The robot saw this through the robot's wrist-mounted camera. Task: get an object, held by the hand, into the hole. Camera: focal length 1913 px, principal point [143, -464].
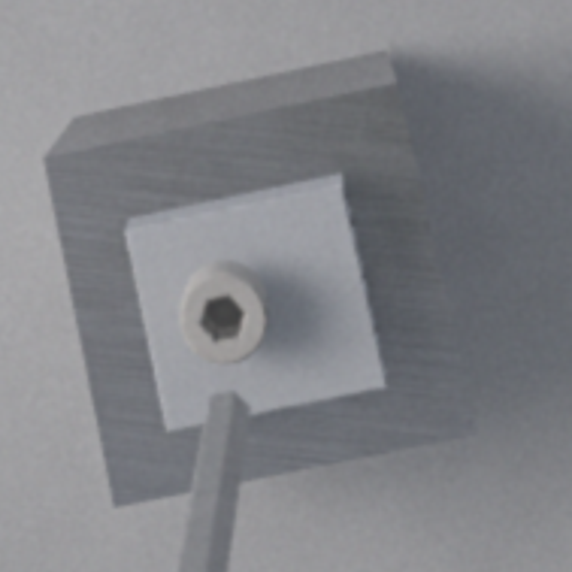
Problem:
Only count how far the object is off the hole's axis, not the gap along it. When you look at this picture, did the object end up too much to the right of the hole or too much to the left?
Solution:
right

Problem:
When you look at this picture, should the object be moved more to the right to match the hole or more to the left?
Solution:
left

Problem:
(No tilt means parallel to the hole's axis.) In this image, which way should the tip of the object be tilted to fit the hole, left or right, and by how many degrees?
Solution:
Left, 2.4 degrees

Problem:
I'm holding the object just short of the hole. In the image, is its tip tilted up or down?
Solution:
Up

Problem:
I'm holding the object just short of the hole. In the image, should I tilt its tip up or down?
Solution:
Down
